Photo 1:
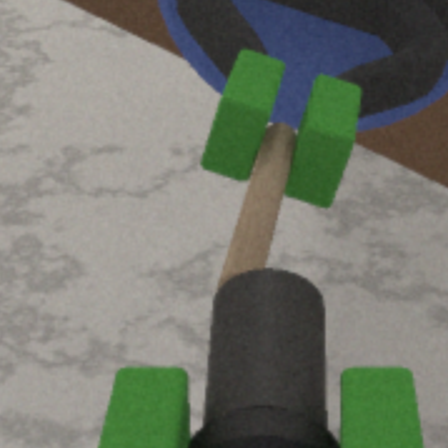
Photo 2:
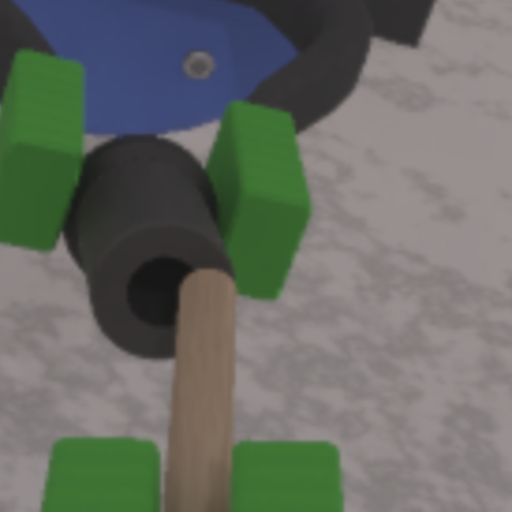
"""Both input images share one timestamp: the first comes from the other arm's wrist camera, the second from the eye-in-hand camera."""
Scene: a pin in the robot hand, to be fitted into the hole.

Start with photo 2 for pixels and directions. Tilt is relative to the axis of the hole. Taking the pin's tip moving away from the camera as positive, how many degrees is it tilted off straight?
-7°
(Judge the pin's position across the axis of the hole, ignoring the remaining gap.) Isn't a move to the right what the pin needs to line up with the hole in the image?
No
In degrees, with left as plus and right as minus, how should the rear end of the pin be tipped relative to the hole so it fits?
-12°
